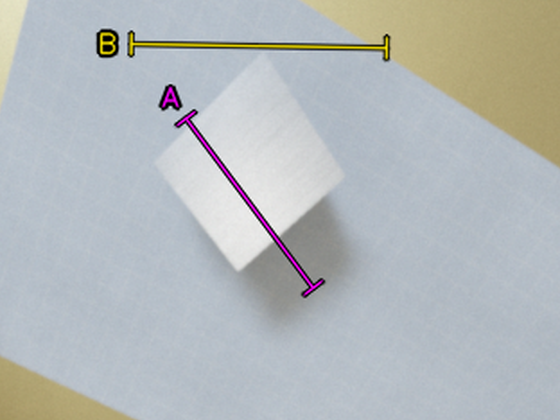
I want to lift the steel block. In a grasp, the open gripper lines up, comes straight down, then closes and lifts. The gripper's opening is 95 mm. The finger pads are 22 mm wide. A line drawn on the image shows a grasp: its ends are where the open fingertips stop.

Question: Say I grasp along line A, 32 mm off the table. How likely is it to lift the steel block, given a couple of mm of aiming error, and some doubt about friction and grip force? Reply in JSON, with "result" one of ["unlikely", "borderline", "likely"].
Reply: {"result": "likely"}
